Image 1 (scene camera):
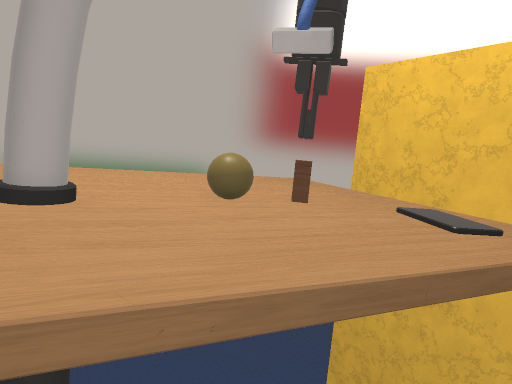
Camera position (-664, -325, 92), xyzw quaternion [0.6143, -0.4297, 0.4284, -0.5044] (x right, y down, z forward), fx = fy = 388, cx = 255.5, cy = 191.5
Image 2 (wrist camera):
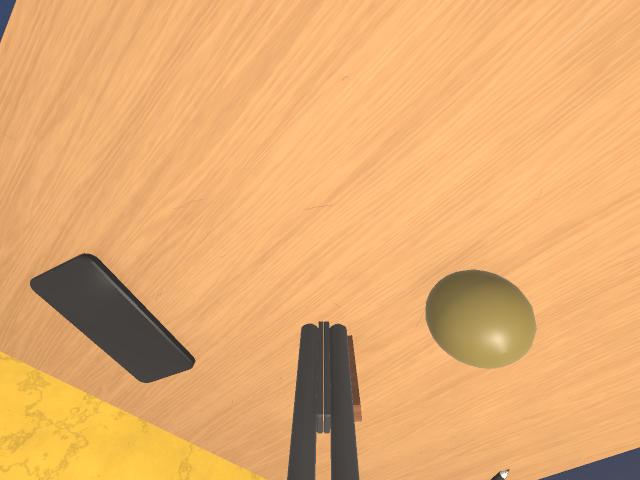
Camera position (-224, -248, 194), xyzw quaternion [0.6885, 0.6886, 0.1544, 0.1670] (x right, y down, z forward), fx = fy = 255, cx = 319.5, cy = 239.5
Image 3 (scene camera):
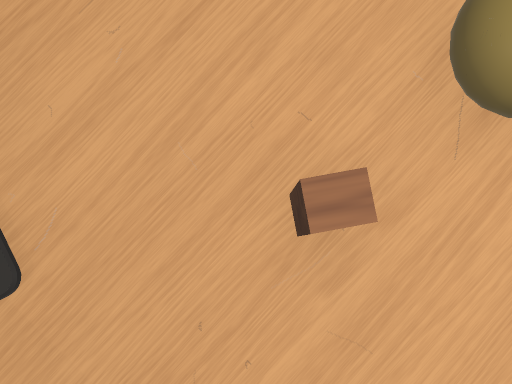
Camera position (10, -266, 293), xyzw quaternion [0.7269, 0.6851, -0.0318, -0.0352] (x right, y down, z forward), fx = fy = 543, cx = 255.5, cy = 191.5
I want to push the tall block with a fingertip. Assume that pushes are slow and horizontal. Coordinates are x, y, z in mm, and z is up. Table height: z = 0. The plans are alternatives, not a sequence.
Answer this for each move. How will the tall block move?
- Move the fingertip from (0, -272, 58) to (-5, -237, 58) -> It starts to tip over.
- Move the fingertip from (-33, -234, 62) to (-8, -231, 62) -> It starts to tip over.
